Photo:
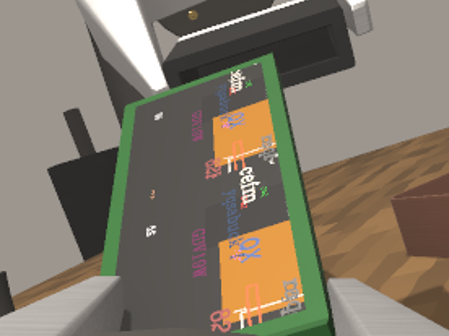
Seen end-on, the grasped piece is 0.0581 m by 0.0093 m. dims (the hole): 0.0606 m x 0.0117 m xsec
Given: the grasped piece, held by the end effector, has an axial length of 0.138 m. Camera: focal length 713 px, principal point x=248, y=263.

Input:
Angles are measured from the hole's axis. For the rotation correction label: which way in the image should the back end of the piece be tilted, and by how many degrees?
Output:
Left, 5°
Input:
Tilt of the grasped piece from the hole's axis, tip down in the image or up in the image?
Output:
up
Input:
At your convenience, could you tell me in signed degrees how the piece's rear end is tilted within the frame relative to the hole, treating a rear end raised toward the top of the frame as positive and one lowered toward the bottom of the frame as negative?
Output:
-13°
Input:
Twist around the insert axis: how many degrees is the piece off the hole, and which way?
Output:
2°, counterclockwise
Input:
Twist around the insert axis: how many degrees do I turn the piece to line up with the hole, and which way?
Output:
2°, clockwise
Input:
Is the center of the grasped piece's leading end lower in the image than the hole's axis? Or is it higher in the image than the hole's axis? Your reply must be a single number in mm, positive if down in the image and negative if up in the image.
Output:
6
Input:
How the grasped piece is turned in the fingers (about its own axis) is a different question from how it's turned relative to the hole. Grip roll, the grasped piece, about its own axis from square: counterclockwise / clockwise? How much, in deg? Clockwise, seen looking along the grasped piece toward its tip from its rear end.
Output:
counterclockwise, 20 degrees
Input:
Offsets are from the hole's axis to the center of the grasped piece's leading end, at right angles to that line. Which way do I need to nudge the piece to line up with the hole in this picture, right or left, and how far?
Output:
Right, 21 mm
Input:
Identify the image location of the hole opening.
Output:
x=258, y=65
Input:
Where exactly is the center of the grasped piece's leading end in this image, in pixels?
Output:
x=202, y=89
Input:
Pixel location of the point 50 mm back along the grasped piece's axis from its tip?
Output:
x=204, y=160
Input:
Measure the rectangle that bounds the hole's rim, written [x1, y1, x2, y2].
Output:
[179, 25, 338, 102]
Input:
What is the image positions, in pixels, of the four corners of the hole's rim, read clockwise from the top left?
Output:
x=179, y=73, x=330, y=25, x=338, y=56, x=189, y=102
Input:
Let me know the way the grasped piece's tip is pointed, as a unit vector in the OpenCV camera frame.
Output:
[-0.06, -0.64, 0.77]
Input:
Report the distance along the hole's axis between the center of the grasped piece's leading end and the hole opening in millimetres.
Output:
Unclear when looking along the axis: about 0 to 26 mm. A look from the side would settle it.
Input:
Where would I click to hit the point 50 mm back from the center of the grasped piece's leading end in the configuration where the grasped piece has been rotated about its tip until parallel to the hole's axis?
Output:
x=188, y=126
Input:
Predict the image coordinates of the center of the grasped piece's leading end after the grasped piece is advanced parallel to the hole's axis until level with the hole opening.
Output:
x=205, y=80
